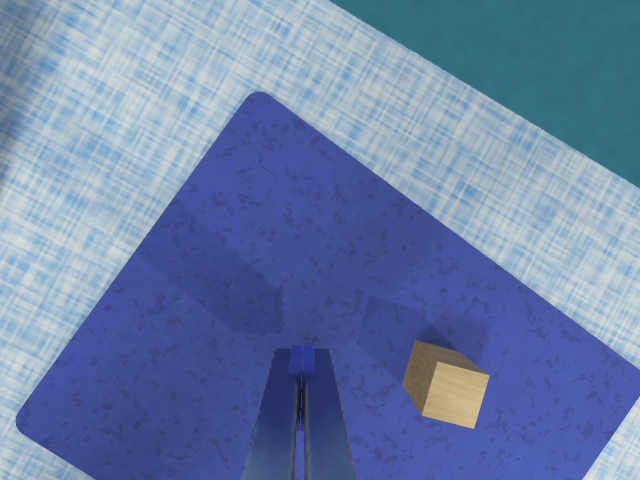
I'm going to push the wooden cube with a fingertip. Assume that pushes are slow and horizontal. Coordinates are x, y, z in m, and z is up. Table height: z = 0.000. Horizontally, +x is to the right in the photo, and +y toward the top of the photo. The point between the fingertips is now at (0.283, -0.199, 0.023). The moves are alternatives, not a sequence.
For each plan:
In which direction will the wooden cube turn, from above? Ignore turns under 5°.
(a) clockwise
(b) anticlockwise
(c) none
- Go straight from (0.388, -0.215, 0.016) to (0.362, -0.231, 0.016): a
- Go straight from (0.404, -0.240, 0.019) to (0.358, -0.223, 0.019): a
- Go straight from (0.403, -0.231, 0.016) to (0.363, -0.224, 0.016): a
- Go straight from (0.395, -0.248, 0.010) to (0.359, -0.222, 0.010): a
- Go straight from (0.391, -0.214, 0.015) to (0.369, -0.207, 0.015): b
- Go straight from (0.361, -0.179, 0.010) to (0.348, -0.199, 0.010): b
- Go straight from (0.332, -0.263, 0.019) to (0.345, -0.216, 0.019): a
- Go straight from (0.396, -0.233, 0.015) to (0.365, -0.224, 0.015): a
